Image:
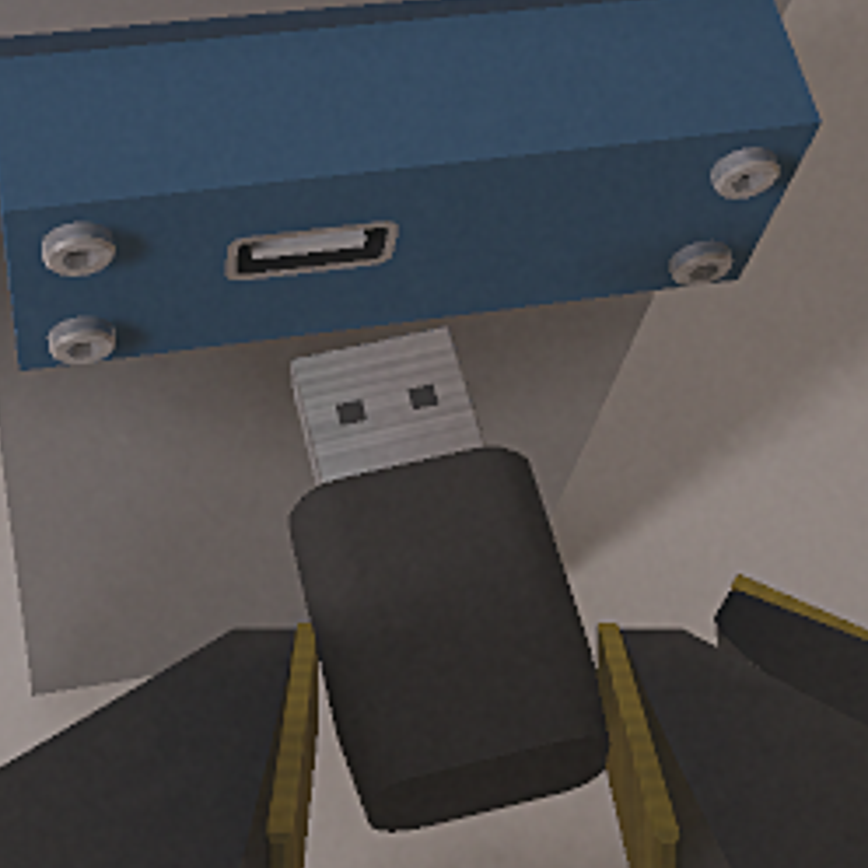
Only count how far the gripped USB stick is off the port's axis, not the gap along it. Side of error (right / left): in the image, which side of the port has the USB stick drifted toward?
Right
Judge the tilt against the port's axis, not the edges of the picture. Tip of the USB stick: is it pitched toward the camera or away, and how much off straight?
Away, 7°
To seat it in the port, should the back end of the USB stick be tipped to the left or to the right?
left
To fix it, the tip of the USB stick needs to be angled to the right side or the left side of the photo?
It needs to be angled to the right side.
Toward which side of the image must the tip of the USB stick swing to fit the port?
Right
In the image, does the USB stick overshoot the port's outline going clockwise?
No.
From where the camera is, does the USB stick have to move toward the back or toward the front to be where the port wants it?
back
